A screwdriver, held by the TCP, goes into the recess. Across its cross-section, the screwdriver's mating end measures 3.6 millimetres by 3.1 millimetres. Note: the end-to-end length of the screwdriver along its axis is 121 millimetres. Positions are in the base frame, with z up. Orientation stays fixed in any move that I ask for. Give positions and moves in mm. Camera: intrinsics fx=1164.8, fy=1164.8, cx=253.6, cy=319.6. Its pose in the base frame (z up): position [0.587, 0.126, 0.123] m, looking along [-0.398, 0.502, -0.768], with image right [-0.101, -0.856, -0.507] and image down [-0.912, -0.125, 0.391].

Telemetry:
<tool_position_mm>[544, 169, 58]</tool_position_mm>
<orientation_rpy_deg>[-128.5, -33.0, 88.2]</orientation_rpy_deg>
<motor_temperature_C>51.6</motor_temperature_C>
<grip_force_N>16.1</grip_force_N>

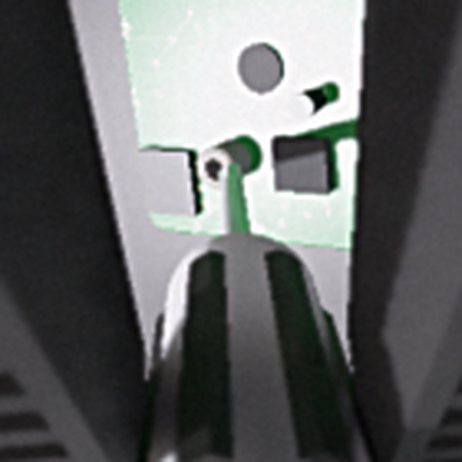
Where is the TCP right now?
[544, 169, 58]
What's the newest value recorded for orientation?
[-128.5, -33.0, 88.2]
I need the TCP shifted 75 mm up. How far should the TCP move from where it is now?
[0, 0, 75]
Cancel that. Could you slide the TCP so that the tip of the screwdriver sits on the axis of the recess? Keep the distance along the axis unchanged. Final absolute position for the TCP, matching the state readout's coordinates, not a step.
[543, 174, 58]
